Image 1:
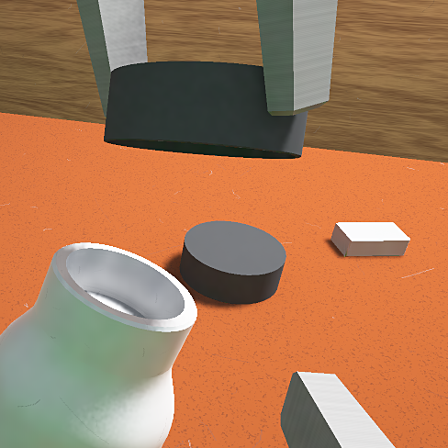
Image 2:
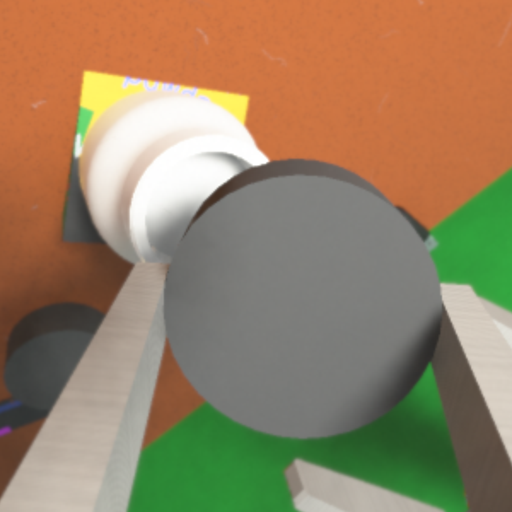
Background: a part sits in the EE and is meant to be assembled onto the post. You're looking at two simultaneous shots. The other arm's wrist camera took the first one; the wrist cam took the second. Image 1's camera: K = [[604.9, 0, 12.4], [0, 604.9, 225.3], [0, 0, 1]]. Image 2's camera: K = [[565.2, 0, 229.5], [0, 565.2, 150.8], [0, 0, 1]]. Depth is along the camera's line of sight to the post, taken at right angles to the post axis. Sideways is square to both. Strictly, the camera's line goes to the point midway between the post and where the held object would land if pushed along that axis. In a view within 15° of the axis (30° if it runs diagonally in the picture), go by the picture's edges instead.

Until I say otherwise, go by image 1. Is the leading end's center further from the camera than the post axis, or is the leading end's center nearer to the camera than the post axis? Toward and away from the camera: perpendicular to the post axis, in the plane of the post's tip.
nearer
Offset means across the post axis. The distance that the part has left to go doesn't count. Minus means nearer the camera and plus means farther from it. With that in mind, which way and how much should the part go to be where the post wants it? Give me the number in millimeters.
+4 mm
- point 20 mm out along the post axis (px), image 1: (148, 228)
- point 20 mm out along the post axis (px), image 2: (232, 235)
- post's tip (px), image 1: (125, 281)
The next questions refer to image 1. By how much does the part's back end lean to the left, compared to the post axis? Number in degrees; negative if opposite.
17
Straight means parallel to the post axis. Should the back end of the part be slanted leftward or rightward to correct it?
It should be slanted rightward.
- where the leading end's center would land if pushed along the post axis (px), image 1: (134, 290)
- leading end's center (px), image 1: (197, 149)
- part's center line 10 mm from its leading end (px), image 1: (202, 114)
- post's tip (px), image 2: (211, 216)
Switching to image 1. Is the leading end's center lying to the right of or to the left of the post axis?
right
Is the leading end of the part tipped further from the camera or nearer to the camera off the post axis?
nearer
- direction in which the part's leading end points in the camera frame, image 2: [0.07, -0.15, 0.99]
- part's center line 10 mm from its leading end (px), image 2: (297, 291)
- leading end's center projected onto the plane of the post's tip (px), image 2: (227, 216)
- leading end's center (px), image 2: (295, 274)
